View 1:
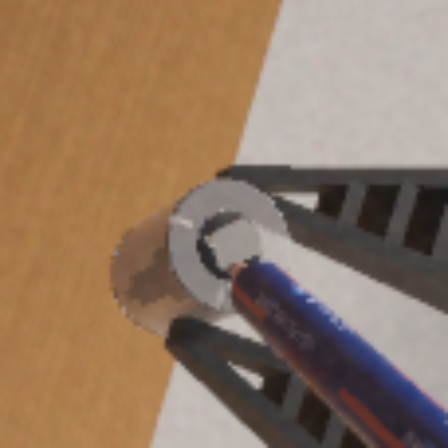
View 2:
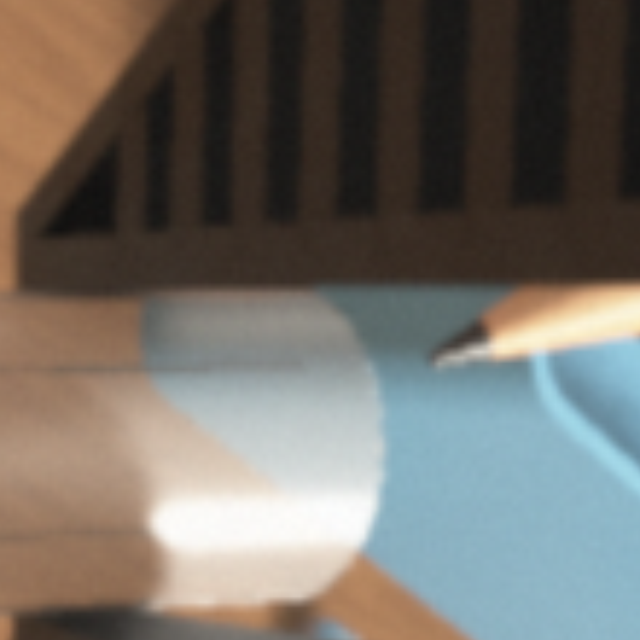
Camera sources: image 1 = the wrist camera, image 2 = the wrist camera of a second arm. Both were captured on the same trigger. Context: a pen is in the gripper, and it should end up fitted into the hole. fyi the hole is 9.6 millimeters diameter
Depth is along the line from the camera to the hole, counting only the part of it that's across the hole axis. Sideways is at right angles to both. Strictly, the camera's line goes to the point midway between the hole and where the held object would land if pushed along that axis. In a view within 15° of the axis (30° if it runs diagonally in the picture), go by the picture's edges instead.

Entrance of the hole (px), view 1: (229, 246)
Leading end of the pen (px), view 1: (232, 265)
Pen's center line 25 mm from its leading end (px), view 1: (283, 313)
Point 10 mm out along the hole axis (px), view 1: (249, 235)
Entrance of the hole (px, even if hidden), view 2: (293, 444)
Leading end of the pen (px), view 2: (432, 359)
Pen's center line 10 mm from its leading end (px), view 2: (568, 304)
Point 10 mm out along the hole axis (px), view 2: (431, 440)
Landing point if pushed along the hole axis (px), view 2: (282, 362)
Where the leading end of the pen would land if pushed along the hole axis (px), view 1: (211, 275)
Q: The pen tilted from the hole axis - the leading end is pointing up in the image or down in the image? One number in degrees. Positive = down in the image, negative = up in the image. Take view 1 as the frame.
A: -18
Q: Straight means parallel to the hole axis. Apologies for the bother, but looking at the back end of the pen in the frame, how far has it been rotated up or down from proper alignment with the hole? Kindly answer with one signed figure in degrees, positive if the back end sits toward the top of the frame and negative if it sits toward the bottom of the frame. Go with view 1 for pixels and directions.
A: -18°
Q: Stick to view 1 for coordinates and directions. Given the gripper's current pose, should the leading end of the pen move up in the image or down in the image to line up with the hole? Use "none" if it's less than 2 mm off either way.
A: Up
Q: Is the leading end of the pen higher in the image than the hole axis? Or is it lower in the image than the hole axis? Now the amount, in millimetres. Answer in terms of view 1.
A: 2.5 mm lower
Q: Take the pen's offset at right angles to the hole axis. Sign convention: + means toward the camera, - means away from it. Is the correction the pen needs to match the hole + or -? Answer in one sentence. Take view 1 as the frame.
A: The correction is -.
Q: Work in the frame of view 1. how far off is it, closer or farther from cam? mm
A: closer, 4.3 mm
